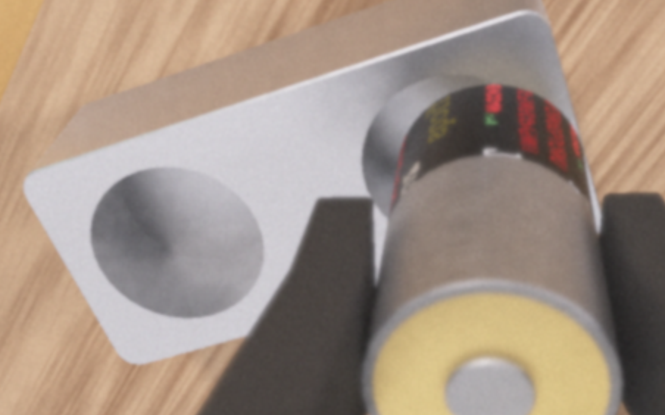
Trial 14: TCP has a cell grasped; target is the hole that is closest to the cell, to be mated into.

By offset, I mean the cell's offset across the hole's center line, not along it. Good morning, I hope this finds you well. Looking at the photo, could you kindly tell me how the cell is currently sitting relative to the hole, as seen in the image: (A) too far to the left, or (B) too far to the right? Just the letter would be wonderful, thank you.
B

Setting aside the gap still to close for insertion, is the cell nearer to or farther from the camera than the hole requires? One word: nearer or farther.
nearer

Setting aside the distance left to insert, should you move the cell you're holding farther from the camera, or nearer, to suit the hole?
Farther

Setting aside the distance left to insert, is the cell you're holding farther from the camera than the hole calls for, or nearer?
Nearer

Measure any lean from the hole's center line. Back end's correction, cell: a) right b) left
a

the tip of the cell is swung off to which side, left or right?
right

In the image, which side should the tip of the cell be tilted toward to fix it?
Left
